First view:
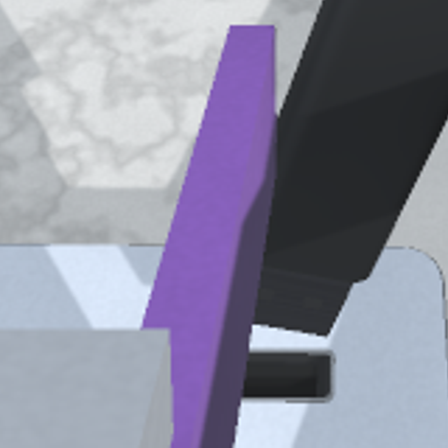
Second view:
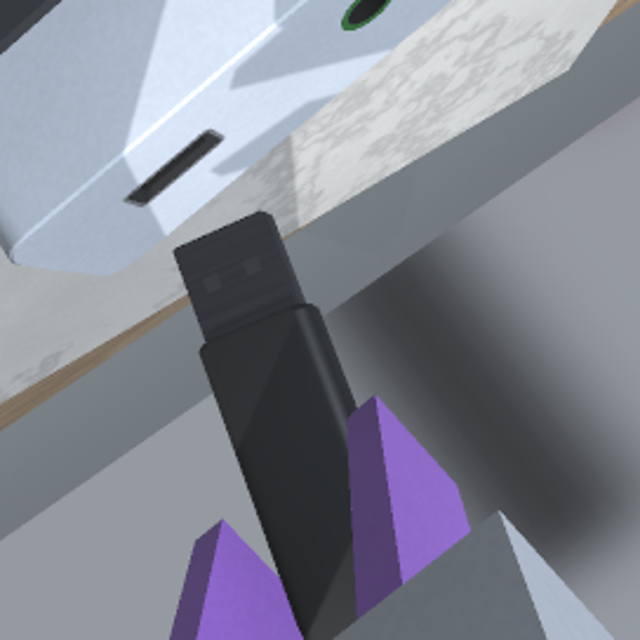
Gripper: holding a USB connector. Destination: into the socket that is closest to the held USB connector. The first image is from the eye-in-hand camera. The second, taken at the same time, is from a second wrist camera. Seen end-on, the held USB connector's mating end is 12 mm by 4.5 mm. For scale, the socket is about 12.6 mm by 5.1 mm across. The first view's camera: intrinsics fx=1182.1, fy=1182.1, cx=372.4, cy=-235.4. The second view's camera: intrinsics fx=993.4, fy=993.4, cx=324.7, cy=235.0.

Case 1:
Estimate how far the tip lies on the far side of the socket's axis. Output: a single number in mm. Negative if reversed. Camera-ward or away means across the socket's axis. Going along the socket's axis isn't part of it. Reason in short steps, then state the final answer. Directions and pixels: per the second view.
The second view: tip at (222, 231), socket at (174, 168)
The first view: tip at (276, 310), socket at (274, 375)
Let g be the gap along the axis, d the offset away from the second view's camera, and s the offset to the right in the second view
s ≈ 0.3 mm
In the second view it looks 9.2 mm out along the axis: 0.93 g + 0.37 d = 9.2
In the first view it looks 6.3 mm out along the axis: 0.49 g + 0.83 d + 0.27 s = 6.3
Solving: g = 9.0 mm, d = 2.2 mm
=> +2.2

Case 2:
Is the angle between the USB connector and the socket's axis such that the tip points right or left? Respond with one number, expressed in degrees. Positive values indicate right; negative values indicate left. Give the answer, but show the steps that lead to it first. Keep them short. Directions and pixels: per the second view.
Tip at (222, 231)
30 mm back along its center line: (312, 472)
If it were straight, that would be at (371, 440)
The difference has a component of 67.3 px left
At about 8.93 px/mm, that's 67.3 / 8.93 = 7.5 mm
Its tail end leans asin(7.5 / 30) = 14° that way, so its tip points right
=> +14

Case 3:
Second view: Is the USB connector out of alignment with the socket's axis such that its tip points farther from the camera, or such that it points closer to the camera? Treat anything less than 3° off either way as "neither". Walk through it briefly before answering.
If it were straight, the USB connector would be seen about 72° from end-on
It's seen about 77° from end-on
Its tail end leans 77 - 72 = 5° farther from the camera, so its tip points closer to the camera
=> Closer
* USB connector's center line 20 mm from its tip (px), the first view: (326, 195)
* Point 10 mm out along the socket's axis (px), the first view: (273, 323)
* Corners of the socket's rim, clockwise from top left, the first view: (220, 353), (330, 353), (329, 397), (216, 397)
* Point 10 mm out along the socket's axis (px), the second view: (221, 234)
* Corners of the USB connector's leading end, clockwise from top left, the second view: (170, 249), (261, 209), (272, 213), (185, 252)
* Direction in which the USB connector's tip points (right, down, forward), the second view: [-0.36, -0.92, 0.18]
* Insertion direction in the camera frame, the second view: [-0.58, -0.78, 0.24]
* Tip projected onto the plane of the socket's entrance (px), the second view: (180, 172)
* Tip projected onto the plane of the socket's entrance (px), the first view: (277, 356)

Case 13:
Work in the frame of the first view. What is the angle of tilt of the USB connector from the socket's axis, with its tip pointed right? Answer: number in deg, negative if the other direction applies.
-15

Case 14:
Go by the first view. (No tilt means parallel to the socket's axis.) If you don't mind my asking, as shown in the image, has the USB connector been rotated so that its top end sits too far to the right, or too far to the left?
Its top end sits 15° too far to the right.

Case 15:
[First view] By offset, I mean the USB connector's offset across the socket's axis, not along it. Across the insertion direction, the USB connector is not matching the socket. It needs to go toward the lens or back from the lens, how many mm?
Toward the lens, 2.1 mm.
